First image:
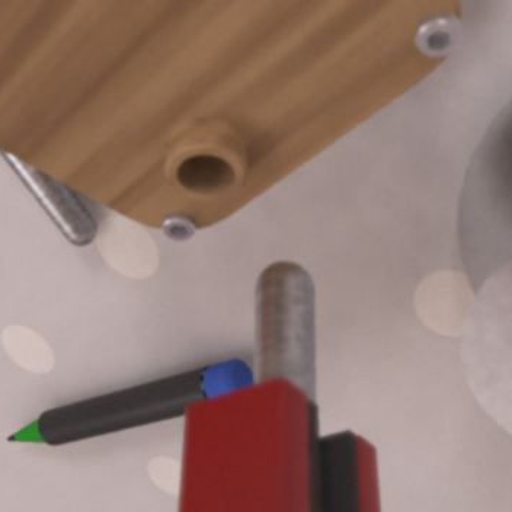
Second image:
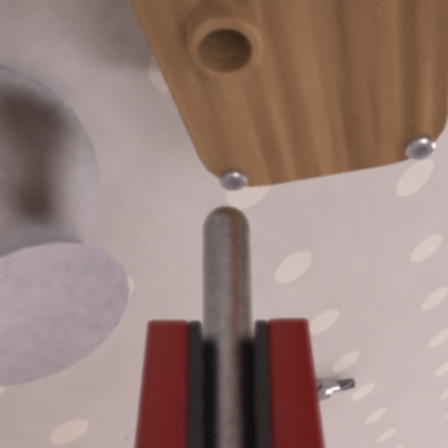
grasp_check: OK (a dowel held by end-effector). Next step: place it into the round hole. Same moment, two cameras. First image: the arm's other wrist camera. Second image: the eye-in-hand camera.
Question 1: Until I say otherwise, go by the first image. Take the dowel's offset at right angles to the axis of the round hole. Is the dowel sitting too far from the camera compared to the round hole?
No
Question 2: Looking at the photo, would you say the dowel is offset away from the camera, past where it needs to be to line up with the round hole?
No
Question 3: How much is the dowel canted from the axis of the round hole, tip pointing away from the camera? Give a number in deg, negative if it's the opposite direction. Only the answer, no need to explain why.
0
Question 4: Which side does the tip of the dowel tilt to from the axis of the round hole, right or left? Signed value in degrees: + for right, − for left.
0
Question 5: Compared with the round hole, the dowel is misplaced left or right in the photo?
Right
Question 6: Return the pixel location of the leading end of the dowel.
[284, 266]
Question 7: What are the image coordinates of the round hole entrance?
[206, 175]
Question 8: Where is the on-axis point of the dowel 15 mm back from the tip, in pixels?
[284, 367]
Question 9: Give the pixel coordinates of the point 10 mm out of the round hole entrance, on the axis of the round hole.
[204, 232]
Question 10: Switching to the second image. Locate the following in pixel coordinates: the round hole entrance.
[225, 51]
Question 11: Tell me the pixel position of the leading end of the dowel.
[226, 210]
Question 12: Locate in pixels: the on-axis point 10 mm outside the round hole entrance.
[225, 101]
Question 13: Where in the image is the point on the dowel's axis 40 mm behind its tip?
[229, 438]
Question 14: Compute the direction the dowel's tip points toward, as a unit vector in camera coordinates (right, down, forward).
[-0.01, -0.94, 0.34]
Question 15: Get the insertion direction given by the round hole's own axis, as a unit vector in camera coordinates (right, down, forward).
[-0.01, -0.94, 0.34]
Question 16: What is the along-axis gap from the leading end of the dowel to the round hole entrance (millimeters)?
20.6 mm
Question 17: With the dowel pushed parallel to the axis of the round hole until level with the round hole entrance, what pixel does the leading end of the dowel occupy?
[225, 112]
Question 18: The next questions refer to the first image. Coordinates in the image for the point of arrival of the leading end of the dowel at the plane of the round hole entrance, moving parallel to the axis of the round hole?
[283, 141]
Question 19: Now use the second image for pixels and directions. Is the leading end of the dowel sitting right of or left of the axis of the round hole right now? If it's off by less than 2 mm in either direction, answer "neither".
neither
